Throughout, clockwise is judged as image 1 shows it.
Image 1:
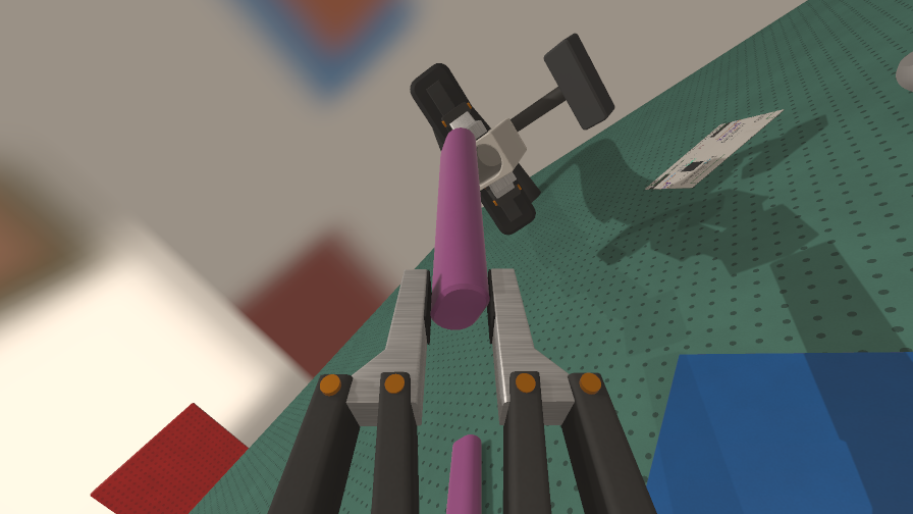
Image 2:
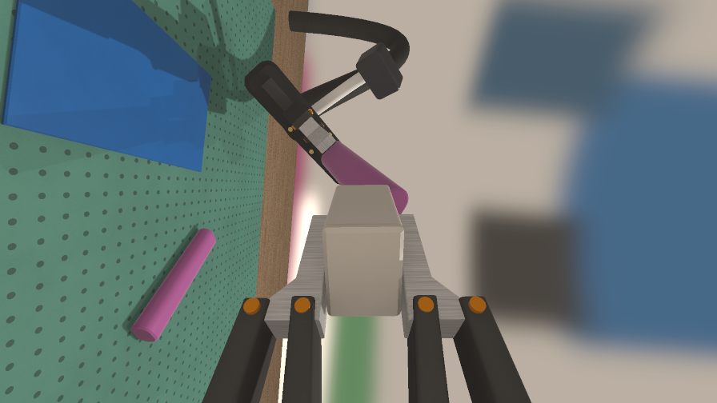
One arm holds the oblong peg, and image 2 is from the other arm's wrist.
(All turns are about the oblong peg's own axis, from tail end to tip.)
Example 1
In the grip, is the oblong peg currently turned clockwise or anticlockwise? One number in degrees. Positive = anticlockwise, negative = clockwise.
-20
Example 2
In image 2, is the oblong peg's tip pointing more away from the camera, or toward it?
toward
